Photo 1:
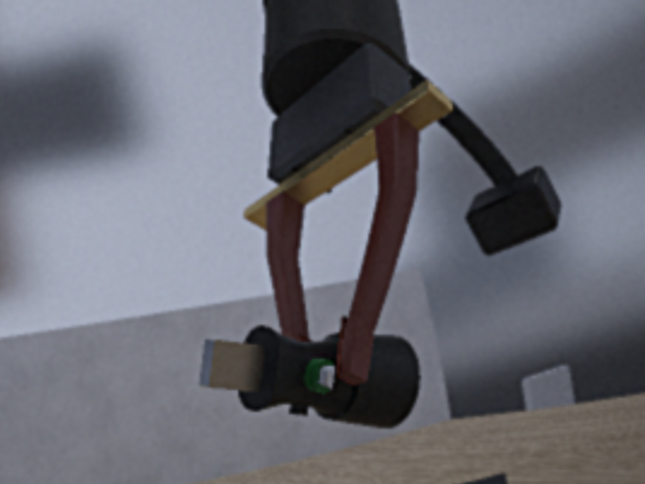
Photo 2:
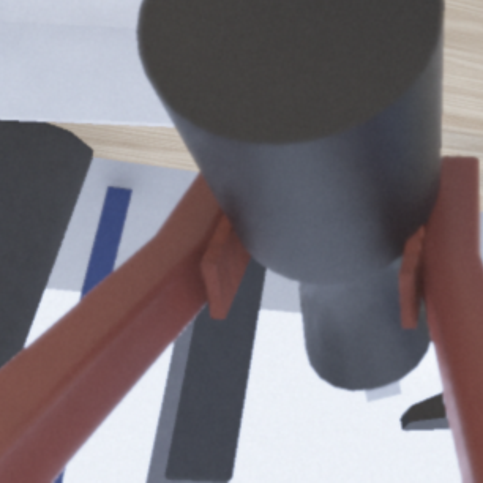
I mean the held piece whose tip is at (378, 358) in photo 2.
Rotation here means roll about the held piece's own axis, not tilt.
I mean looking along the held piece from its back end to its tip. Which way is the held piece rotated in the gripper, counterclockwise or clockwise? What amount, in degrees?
counterclockwise, 18 degrees
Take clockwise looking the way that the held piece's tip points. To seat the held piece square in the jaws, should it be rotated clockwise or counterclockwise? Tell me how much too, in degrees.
clockwise, 18 degrees
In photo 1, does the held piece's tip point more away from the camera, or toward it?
toward
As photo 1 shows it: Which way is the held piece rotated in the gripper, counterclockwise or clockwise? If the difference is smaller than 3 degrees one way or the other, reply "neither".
clockwise
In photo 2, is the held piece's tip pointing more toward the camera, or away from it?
away
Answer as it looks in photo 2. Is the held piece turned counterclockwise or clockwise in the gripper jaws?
counterclockwise
